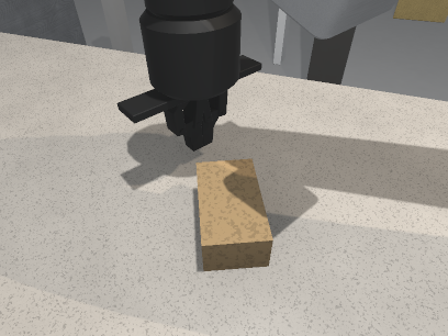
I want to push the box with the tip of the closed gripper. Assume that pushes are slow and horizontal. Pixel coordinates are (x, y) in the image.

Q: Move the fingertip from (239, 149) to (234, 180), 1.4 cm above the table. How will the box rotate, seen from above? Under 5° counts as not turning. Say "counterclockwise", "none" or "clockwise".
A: none
